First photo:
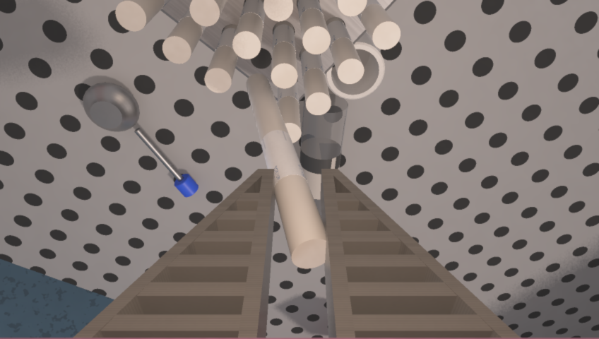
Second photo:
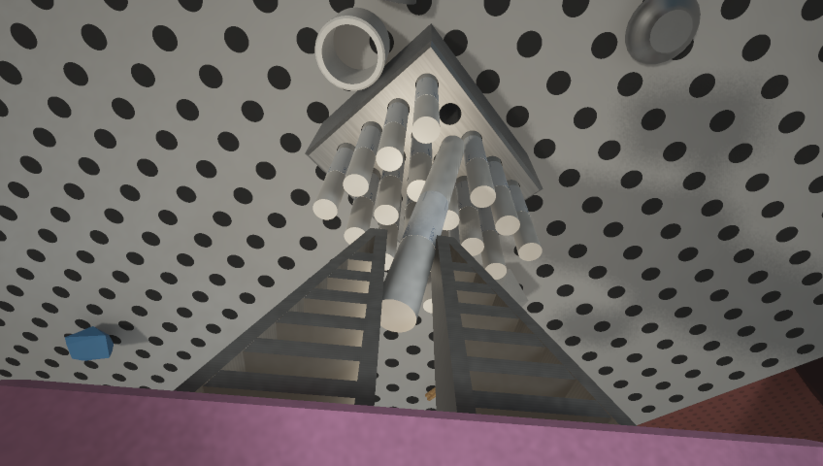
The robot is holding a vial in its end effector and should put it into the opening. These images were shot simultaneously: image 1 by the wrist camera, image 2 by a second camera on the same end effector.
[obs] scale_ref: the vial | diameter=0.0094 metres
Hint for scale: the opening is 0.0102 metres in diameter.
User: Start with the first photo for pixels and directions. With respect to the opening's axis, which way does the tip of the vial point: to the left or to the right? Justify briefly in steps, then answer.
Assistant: Tip at [257, 83]
50 mm back along its center line: [278, 148]
If it were straight, that would be at [249, 150]
The difference has a component of 28.8 px to the right
At about 3.27 px/mm, that's 28.8 / 3.27 = 8.8 mm
Its tail end leans asin(8.8 / 50) = 10° that way, so its tip points to the left
Final answer: left
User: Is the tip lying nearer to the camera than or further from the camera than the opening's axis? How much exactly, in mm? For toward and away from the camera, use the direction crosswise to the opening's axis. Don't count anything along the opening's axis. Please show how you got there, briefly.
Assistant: The first photo: tip at [257, 83], opening at [261, 58]
The second photo: tip at [453, 145], opening at [450, 114]
Let g be the gap along the axis, d the offset away from the first photo's camera, and s the offset to the right in the first photo
s ≈ -0.4 mm
In the first photo it looks 10.0 mm out along the axis: 0.35 g + 0.94 d = 10.0
In the second photo it looks 12.0 mm out along the axis: 0.34 g - 0.84 d - 0.43 s = 12.0
Solving: g = 31.8 mm, d = -1.2 mm
Final answer: nearer, 1.2 mm
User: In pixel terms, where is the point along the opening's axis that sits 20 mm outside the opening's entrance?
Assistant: [259, 75]
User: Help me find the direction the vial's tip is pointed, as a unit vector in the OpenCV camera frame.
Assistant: [-0.22, -0.58, 0.79]
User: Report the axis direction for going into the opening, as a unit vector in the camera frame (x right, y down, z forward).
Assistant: [-0.04, -0.59, 0.81]
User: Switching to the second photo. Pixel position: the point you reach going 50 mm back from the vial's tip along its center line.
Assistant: [430, 210]
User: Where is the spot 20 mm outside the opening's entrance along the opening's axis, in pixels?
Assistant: [452, 131]
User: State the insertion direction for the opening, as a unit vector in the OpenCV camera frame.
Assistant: [0.04, -0.58, 0.81]
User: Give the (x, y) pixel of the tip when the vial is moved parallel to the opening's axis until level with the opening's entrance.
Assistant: [450, 117]
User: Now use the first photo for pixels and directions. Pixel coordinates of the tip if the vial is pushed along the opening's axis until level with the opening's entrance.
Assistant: [260, 55]
